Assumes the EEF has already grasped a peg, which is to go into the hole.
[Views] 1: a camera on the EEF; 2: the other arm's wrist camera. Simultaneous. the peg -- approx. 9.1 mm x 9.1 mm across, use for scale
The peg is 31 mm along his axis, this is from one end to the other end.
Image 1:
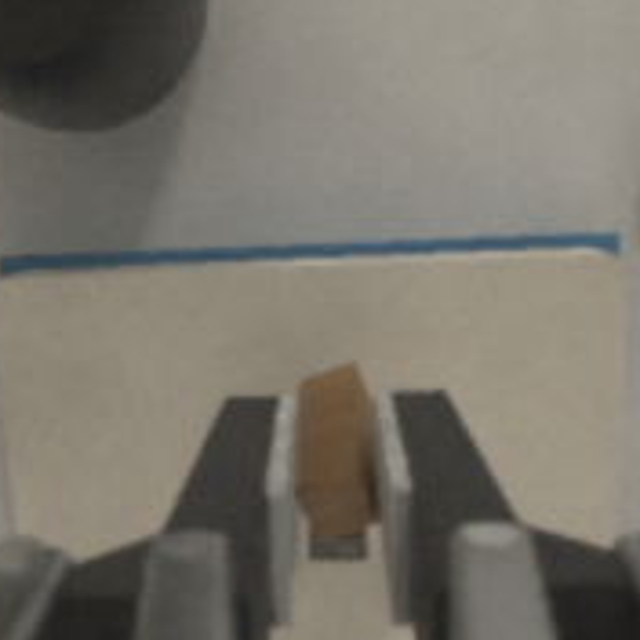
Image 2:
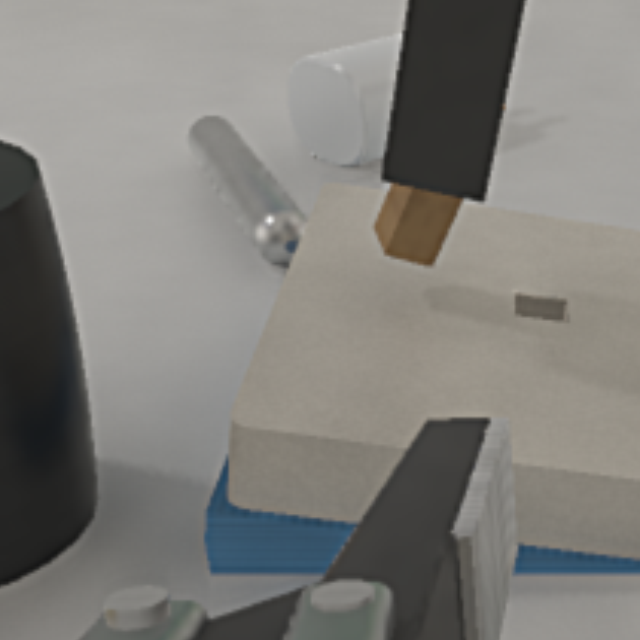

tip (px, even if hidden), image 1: (337, 394)
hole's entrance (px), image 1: (338, 535)
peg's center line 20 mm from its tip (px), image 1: (338, 462)
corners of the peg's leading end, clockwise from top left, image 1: (303, 380), (353, 363), (371, 407), (323, 423)
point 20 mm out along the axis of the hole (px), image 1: (340, 580)
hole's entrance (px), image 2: (541, 307)
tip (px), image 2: (401, 249)
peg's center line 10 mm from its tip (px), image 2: (423, 198)
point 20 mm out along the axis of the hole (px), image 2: (559, 198)
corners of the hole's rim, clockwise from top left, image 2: (515, 292), (566, 300), (567, 322), (514, 314)
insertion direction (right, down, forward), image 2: [-0.17, 0.82, 0.55]
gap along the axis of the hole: 6.5 mm
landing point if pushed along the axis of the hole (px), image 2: (398, 284)
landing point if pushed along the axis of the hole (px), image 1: (337, 385)

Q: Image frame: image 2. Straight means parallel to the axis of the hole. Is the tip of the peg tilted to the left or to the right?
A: The tip is tilted to the left.

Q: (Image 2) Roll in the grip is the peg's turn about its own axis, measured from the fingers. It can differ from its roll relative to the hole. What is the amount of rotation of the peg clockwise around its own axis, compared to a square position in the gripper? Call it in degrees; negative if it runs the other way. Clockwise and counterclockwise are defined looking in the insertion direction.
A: -20

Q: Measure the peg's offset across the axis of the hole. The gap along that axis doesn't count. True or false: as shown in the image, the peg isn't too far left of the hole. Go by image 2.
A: False

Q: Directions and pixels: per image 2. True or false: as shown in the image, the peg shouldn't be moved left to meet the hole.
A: True

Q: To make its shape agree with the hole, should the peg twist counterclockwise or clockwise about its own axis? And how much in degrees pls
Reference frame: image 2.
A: 20 deg clockwise

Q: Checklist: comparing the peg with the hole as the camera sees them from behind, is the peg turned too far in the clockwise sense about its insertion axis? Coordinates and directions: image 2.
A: No

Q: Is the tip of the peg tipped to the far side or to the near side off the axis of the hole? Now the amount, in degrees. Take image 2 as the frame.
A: 1 deg to the far side
